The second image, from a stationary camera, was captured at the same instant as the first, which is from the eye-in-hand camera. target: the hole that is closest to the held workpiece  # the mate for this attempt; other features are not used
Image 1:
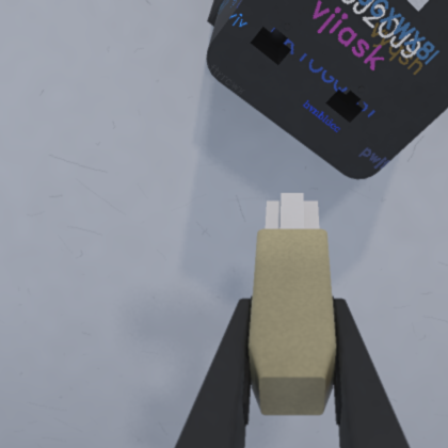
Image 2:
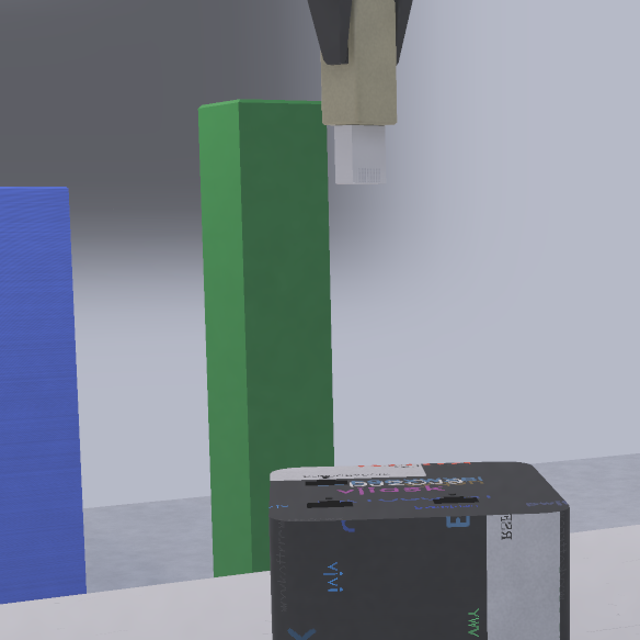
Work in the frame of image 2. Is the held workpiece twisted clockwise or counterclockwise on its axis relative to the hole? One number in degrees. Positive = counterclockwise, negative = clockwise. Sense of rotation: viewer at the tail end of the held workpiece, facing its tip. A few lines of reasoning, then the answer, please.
Across its tip, its midline runs from [344, 184] to [377, 184]
Matched to the hole, that would run from [338, 184] to [383, 184]
So it's rolled about 40° counterclockwise
So: 40
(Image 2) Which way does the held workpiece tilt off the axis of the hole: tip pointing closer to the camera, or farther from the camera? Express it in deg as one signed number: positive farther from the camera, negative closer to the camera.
0
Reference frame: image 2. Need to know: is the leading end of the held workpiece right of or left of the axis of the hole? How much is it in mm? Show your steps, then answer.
Tip at [360, 184], hole at [329, 504]
Gap along the axis ≈ 83.9 mm
Pushed straight in, it lands at [367, 504]
Its miss has a component of 37.3 px right
Scale that way ≈ 3.79 px/mm
Offset = 37.3 / 3.79 = 9.8 mm
So: Right, 9.8 mm
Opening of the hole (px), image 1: [270, 46]
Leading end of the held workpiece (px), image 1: [292, 212]
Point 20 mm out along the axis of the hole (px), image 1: [269, 70]
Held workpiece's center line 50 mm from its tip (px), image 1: [292, 389]
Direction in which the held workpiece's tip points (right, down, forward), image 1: [0.00, -0.65, 0.76]
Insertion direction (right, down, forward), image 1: [0.00, -0.65, 0.76]
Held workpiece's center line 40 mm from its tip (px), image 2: [357, 25]
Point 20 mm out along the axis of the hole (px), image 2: [328, 430]
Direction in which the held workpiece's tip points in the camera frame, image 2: [0.01, 0.99, 0.14]
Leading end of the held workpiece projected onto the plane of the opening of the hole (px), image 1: [292, 66]
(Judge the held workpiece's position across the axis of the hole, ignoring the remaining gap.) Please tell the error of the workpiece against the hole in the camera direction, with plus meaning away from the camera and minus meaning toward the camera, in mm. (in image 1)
+6.5 mm
